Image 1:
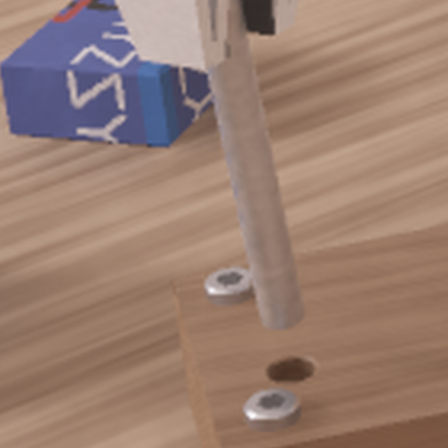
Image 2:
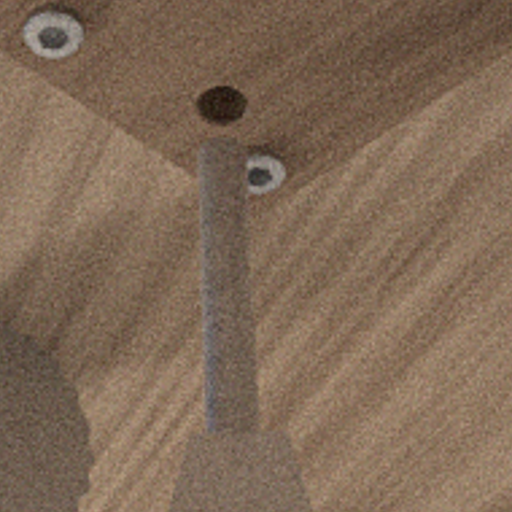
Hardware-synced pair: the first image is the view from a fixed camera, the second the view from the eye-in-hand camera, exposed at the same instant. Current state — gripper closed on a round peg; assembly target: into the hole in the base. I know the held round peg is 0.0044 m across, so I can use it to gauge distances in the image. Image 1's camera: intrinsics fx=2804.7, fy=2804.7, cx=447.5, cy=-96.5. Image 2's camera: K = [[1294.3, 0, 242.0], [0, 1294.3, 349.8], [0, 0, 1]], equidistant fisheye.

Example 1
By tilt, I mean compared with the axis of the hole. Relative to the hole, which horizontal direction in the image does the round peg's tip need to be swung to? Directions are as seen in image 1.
Left
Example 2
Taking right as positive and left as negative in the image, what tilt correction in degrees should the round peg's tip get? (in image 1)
-4°
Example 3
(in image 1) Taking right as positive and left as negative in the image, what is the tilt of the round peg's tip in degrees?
4°
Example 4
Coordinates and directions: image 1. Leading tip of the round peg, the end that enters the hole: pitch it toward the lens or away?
Toward the lens
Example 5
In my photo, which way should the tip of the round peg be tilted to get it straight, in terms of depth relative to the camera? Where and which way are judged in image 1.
Toward the camera
